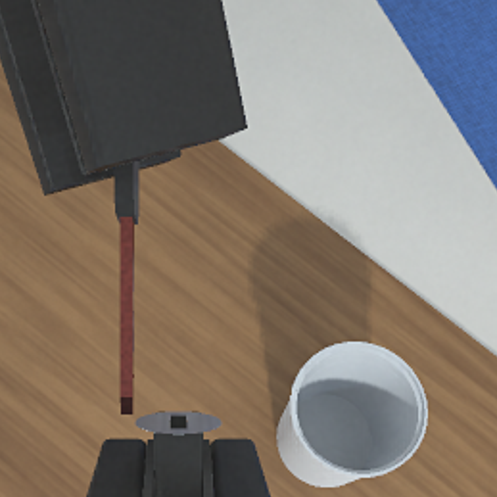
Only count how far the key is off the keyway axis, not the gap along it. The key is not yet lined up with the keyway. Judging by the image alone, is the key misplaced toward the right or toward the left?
Toward the left

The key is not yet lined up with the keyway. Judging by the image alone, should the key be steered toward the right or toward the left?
Toward the right

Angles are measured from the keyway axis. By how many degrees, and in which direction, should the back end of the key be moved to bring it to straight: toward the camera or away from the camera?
9.9°, toward the camera

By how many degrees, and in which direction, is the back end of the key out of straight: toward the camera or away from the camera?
9.9°, away from the camera

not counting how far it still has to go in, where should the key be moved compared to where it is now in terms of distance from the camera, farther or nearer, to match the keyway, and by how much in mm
nearer, 4.4 mm

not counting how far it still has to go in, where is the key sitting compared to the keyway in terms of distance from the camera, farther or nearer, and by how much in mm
farther, 4.4 mm
